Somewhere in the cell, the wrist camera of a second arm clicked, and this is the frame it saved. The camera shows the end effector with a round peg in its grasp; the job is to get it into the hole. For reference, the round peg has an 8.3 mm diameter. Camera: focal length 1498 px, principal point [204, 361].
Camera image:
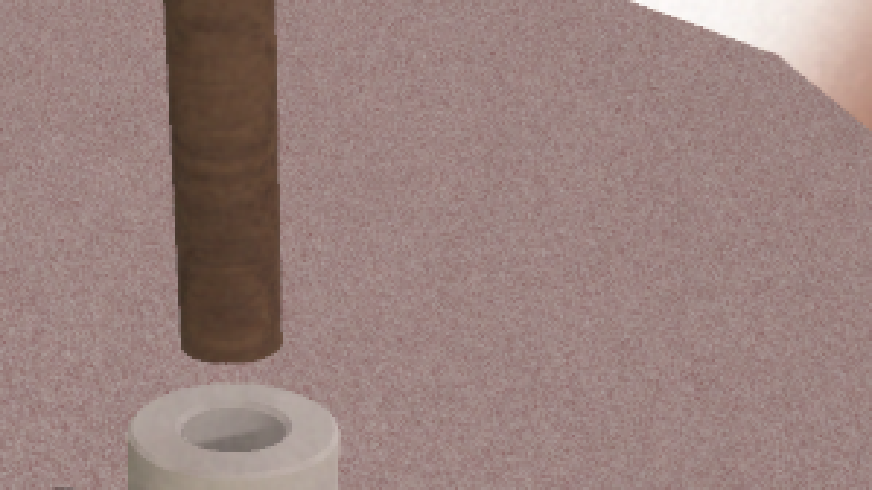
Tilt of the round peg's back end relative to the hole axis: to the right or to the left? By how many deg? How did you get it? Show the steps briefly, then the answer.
Leading end at [231, 343]
20 mm back along its center line: [223, 99]
If it were straight, that would be at [233, 100]
The difference has a component of 9.9 px to the left
At about 13.21 px/mm, that's 9.9 / 13.21 = 0.7 mm
Its back end leans asin(0.7 / 20) = 2° that way, so its leading end points to the right
Answer: 2° left

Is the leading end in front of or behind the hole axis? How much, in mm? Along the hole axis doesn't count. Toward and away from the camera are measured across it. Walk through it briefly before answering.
Leading end at [231, 343], hole at [233, 425]
Gap along the axis ≈ 6.1 mm
Pushed straight in, it lands at [230, 411]
Its miss has a component of 13.9 px away from the viewer
Scale that way ≈ 5.37 px/mm
Offset = 13.9 / 5.37 = 2.6 mm
Answer: 2.6 mm behind

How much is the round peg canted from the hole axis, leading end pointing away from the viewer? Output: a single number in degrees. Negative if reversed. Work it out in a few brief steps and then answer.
If it were straight, the round peg would be seen about 67° from end-on
It's seen about 68° from end-on
Its back end leans 68 - 67 = 1° away from the viewer, so its leading end points toward the viewer
Answer: -1

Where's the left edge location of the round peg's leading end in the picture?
[180, 345]

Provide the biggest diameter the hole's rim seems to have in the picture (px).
105

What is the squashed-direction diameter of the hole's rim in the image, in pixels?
47

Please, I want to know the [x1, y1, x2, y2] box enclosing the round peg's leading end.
[180, 325, 282, 363]

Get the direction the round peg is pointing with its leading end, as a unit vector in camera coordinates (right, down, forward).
[0.04, 0.92, 0.39]
